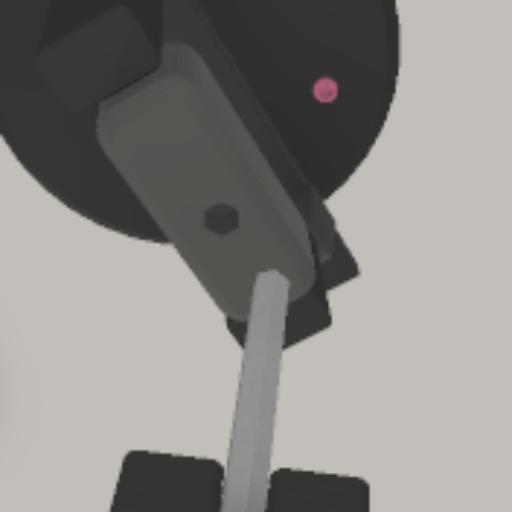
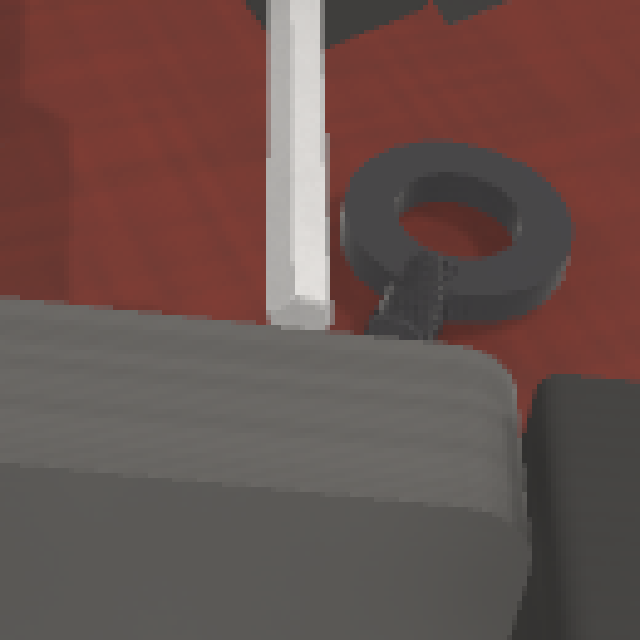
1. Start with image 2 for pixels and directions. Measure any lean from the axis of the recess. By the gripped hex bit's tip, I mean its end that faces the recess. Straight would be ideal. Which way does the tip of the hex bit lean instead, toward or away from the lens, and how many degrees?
Away from the lens, 8°
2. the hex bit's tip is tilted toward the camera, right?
no
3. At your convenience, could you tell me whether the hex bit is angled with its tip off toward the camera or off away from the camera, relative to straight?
Away
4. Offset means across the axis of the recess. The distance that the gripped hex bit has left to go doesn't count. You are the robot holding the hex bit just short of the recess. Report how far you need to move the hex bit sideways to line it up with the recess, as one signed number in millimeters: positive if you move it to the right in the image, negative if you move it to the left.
-6 mm
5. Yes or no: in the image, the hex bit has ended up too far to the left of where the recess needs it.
No
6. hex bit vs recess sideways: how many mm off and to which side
6 mm, right
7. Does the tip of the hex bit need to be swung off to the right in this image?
No.
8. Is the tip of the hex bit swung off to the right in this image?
Yes.
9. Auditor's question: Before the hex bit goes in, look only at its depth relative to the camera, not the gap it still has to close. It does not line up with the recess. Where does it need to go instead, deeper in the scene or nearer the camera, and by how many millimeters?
Nearer the camera, 4 mm
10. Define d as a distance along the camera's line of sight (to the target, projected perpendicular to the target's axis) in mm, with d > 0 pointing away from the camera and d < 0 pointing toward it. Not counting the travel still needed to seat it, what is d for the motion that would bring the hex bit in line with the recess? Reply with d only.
-4
